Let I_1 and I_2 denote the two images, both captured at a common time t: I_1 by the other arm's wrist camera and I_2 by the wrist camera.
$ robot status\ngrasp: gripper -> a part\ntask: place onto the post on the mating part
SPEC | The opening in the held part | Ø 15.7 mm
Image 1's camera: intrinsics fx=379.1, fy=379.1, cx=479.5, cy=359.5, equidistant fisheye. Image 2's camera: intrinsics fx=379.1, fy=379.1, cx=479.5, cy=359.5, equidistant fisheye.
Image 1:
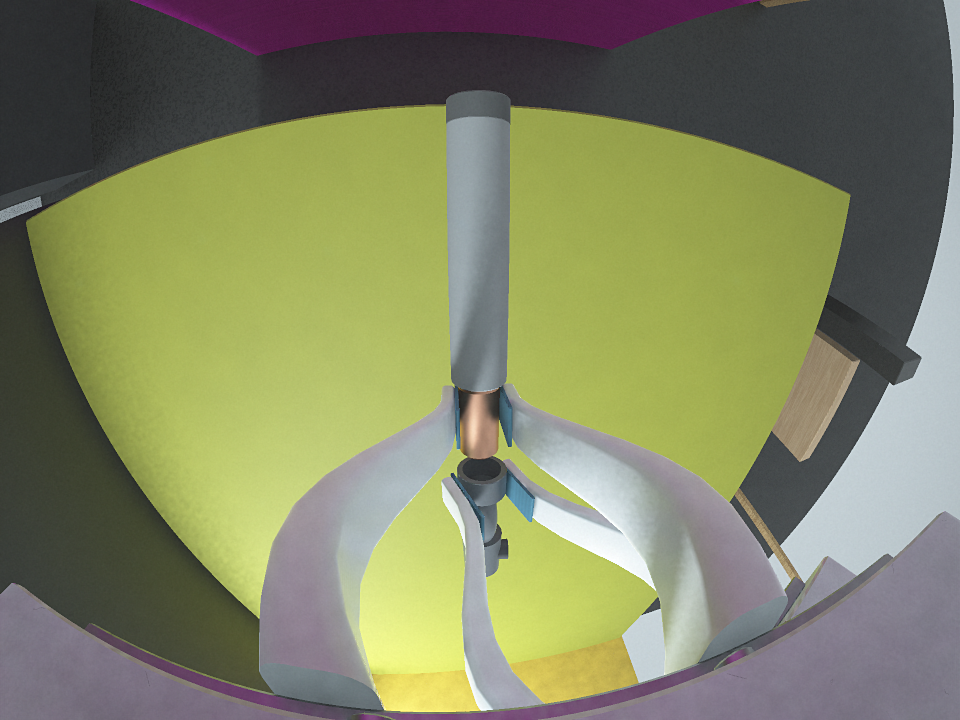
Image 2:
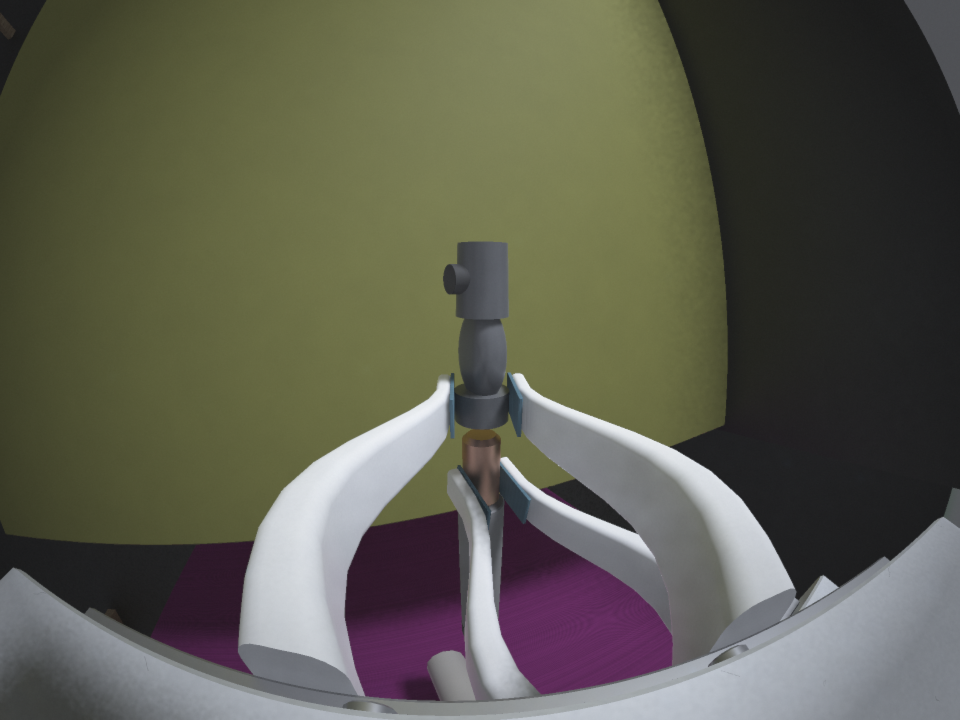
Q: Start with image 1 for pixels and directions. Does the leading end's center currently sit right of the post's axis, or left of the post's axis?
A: right

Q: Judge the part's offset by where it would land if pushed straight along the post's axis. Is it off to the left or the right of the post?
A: right

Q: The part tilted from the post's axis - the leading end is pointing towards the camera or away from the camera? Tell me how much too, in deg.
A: 0.0 degrees

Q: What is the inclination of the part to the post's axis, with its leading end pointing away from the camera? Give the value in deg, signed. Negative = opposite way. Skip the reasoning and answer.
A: 0.0

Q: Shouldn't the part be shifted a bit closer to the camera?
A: No
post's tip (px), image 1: (479, 451)
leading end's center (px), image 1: (481, 468)
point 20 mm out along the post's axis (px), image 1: (479, 488)
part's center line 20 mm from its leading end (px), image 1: (481, 503)
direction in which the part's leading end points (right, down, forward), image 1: [0.00, -0.93, -0.37]
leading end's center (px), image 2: (481, 418)
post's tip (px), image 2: (481, 433)
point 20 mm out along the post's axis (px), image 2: (481, 385)
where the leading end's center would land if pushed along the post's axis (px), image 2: (481, 436)
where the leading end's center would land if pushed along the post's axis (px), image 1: (481, 454)
